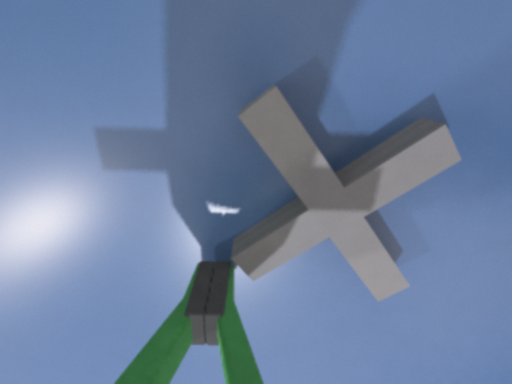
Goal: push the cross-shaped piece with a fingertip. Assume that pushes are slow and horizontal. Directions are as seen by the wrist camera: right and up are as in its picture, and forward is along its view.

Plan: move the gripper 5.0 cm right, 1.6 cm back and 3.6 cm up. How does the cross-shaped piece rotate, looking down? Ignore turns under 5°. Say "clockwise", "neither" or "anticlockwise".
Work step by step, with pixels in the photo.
The push goes from (216, 274) to (303, 218).
In the photo, it goes mostly right.
The center of mass is at (331, 204).
The push's line passes through the center of mass.
Pushing right, through the center of mass, slides it with almost no turn.
Answer: neither

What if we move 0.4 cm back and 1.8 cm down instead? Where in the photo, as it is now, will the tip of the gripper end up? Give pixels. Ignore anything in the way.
(215, 306)

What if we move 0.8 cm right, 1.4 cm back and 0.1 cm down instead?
(225, 285)

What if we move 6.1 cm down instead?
(216, 374)
